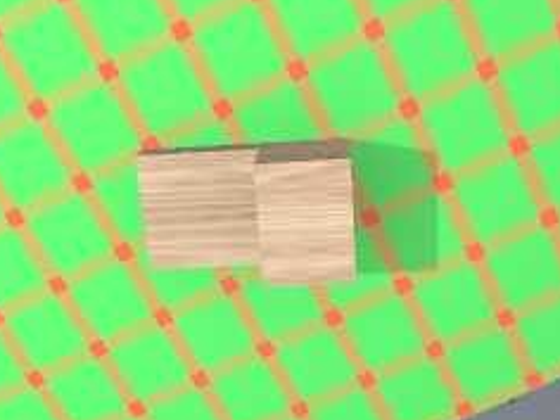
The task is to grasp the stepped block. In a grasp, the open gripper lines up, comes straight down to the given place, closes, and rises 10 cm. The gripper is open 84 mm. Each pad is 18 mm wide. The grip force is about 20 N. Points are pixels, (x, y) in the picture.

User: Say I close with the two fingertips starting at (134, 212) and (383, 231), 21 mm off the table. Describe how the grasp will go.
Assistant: It's held firmly, and lifts cleanly.
